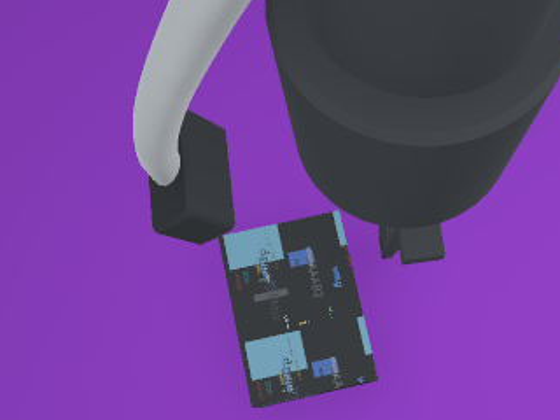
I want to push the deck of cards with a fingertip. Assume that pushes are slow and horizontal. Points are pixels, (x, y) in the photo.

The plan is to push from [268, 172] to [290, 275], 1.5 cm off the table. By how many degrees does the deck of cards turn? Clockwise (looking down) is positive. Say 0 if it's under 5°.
0

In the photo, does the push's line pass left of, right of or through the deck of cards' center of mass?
Through it

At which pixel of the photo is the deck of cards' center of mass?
[298, 310]
